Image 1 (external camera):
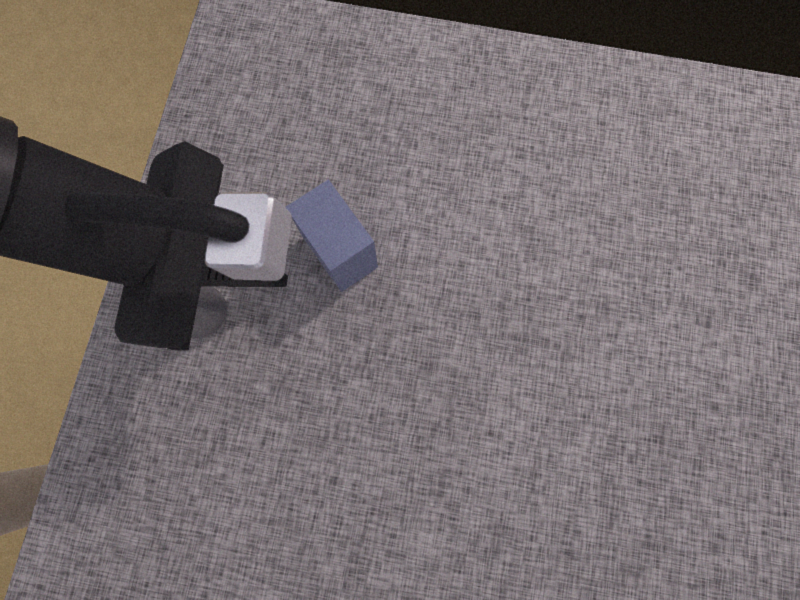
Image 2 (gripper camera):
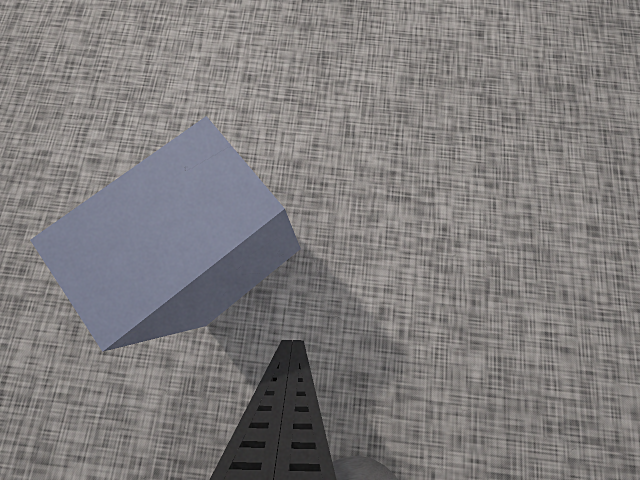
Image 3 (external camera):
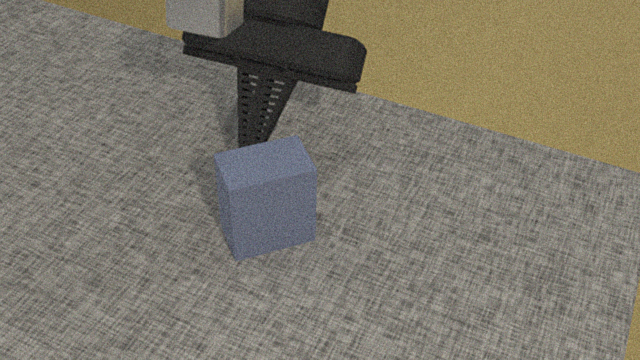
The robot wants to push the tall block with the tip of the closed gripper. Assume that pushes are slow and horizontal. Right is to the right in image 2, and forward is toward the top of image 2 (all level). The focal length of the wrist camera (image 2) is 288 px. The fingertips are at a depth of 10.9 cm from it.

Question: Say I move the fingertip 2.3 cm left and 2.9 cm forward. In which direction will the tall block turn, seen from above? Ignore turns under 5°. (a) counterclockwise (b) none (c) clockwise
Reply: b
